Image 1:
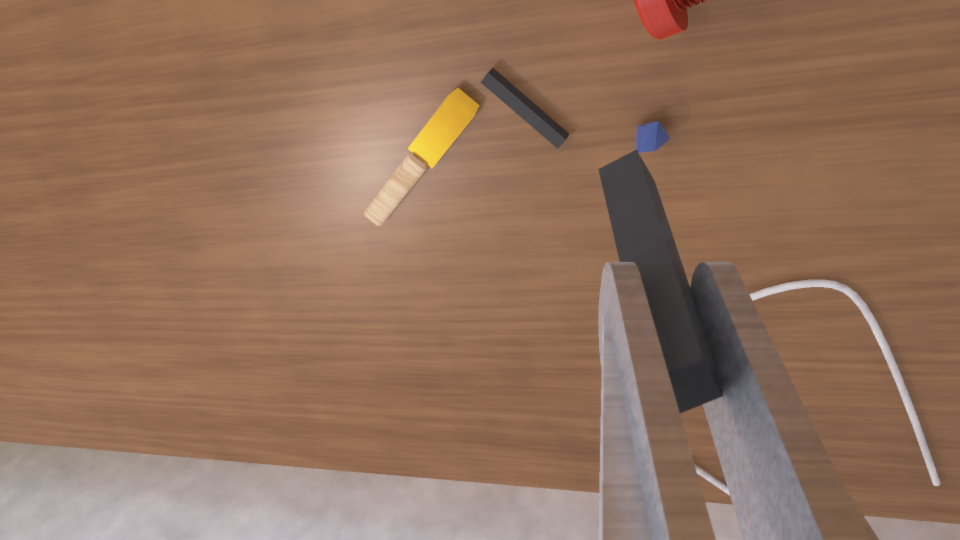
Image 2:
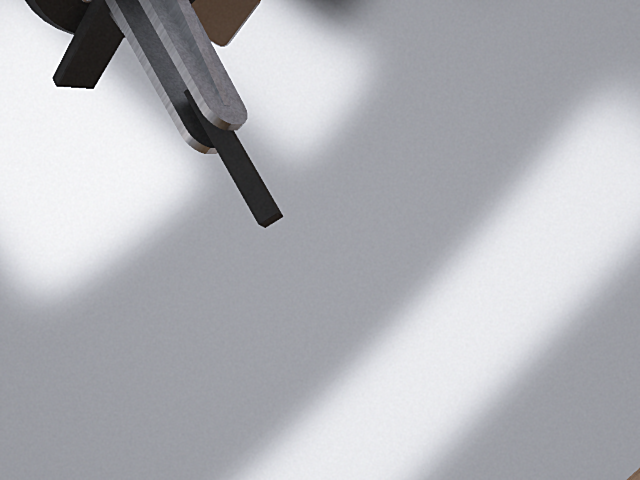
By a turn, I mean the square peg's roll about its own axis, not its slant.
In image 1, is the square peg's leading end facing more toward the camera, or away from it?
Away
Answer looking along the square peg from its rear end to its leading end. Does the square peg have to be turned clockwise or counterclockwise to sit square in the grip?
Clockwise
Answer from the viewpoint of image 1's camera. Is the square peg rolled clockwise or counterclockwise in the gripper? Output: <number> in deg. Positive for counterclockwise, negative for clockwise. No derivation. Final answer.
32
